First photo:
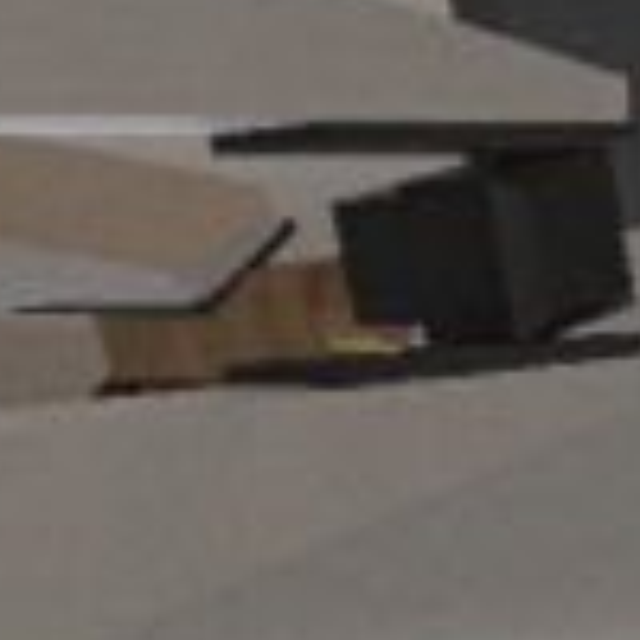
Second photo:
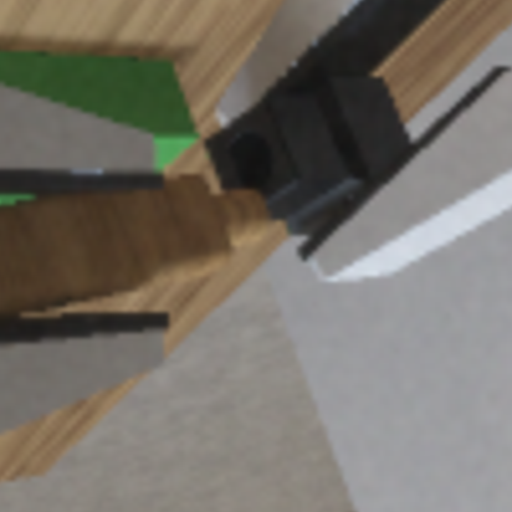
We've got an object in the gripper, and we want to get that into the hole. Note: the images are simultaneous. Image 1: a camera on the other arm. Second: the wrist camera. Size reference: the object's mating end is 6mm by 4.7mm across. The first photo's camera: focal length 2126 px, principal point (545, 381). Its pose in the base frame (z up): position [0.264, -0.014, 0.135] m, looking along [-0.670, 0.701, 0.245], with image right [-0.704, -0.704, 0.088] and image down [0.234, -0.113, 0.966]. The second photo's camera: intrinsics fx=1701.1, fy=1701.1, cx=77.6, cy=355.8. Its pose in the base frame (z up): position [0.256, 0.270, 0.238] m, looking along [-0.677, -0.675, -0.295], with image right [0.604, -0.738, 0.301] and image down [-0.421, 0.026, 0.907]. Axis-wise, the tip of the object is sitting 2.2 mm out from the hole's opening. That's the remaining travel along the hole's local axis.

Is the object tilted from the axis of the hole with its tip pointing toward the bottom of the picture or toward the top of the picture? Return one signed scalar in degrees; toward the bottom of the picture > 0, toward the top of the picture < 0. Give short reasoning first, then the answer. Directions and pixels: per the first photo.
Tip at (393, 314)
30 mm back along its center line: (216, 324)
If it were straight, that would be at (198, 315)
The difference has a component of 9.7 px toward the bottom of the picture
At about 10.14 px/mm, that's 9.7 / 10.14 = 1.0 mm
Its rear end leans asin(1.0 / 30) = 2° that way, so its tip points toward the top of the picture
Final answer: -2
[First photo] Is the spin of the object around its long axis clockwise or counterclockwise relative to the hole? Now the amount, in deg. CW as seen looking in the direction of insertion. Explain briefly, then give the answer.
Across its tip, its midline runs from (384, 281) to (403, 346)
Matched to the hole, that would run from (386, 281) to (401, 347)
So it's rolled about 4° clockwise
Final answer: 4° clockwise
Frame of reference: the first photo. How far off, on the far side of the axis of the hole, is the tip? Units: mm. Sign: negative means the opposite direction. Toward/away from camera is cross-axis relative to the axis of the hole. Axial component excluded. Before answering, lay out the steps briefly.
The first photo: tip at (393, 314), hole at (385, 250)
The second photo: tip at (249, 215), hole at (248, 161)
Let g be the gap along the axis, d the offset away from the first photo's camera, and s the offset downward in the first photo
s ≈ 5.6 mm
In the first photo it looks -0.4 mm out along the axis: 0.64 g - 0.77 d + 0.02 s = -0.4
In the second photo it looks 0.2 mm out along the axis: 0.63 g + 0.61 d - 0.48 s = 0.2
Solving: g = 2.2 mm, d = 2.5 mm
Final answer: +2.5
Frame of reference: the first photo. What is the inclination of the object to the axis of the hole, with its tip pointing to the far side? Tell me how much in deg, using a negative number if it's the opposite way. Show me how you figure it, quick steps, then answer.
Tip at (393, 314)
30 mm back along its center line: (216, 324)
If it were straight, that would be at (198, 315)
The difference has a component of 17.1 px to the far side
At about 8.43 px/mm, that's 17.1 / 8.43 = 2.0 mm
Its rear end leans asin(2.0 / 30) = 4° that way, so its tip points to the near side
Final answer: -4
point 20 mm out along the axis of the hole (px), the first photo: (249, 255)
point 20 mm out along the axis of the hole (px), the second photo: (127, 167)
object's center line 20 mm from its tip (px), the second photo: (122, 239)
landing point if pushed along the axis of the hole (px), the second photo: (261, 214)
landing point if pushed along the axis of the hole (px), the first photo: (409, 314)
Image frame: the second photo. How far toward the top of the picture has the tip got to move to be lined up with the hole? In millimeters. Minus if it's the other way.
+6.0
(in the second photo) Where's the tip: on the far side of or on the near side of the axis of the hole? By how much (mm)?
1.3 mm to the near side
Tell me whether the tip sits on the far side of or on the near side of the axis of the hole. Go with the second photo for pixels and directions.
near side
